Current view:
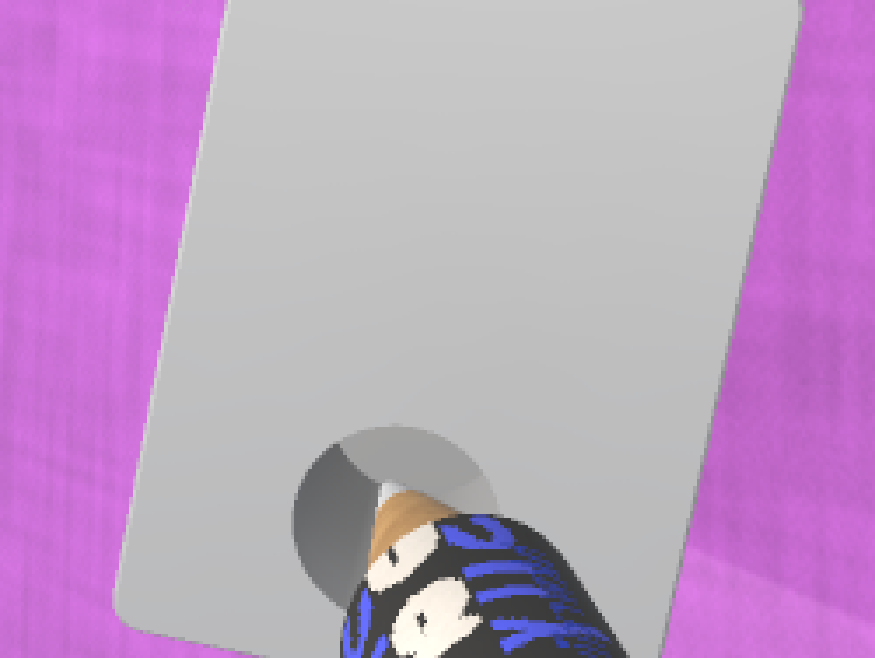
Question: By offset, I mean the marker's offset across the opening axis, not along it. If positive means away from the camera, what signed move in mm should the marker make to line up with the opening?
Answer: +7.4 mm

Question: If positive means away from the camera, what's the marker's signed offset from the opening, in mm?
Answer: -7.4 mm

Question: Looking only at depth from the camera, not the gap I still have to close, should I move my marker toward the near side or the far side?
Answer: Toward the far side.

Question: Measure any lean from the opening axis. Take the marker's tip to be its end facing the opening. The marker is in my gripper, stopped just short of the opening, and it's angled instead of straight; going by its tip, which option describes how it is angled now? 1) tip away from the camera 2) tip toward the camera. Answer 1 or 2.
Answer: 1

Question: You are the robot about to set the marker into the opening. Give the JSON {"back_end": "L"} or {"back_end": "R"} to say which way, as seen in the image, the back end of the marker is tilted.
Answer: {"back_end": "R"}

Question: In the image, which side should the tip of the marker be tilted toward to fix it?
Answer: Right
